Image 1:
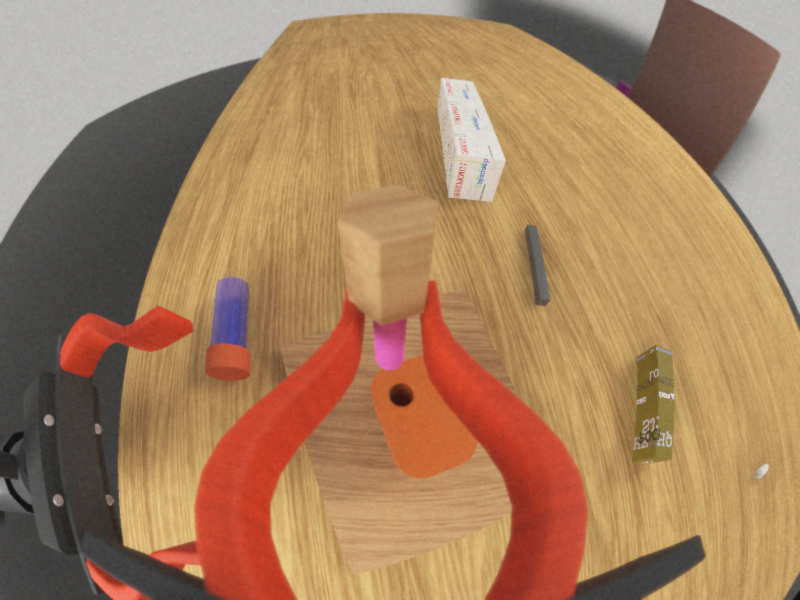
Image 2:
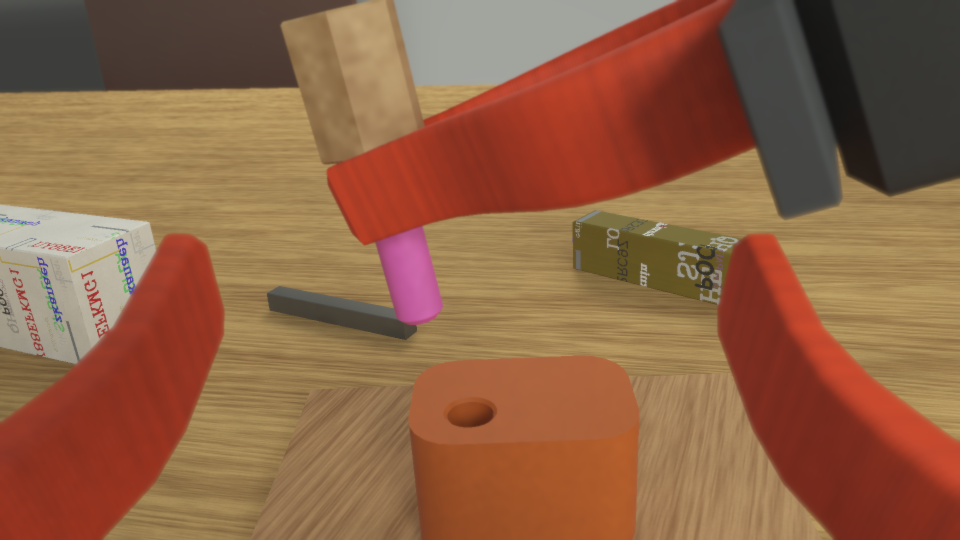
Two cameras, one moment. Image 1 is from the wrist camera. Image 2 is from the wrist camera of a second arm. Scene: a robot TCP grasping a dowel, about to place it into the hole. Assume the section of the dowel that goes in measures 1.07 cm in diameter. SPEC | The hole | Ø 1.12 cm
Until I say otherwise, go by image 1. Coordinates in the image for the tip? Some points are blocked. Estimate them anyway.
(389, 359)

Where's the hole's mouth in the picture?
(401, 394)

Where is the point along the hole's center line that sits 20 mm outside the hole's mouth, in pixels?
(403, 383)

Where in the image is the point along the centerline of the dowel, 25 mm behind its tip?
(389, 321)

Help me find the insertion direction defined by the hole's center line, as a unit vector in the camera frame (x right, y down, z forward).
[-0.03, 0.51, 0.86]

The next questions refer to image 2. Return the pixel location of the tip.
(421, 317)

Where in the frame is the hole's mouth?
(470, 411)

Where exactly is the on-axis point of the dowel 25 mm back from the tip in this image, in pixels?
(392, 211)

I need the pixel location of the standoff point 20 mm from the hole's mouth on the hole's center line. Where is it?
(465, 337)

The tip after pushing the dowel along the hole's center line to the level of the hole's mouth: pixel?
(431, 419)

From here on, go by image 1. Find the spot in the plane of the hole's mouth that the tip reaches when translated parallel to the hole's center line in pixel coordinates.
(389, 378)

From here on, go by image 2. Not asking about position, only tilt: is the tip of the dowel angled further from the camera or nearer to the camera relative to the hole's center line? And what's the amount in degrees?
Nearer, 4°

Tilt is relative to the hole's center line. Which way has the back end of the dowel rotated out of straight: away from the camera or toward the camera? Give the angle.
Away from the camera, 4°

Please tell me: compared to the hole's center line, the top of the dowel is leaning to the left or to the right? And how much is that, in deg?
Left, 9°

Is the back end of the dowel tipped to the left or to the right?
left

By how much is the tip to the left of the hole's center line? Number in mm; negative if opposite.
+9

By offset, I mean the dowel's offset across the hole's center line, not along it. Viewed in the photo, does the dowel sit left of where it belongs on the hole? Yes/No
Yes

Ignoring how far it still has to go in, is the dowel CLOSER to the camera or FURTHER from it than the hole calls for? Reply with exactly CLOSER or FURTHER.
CLOSER

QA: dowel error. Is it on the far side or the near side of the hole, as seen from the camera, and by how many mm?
Near side, 2 mm
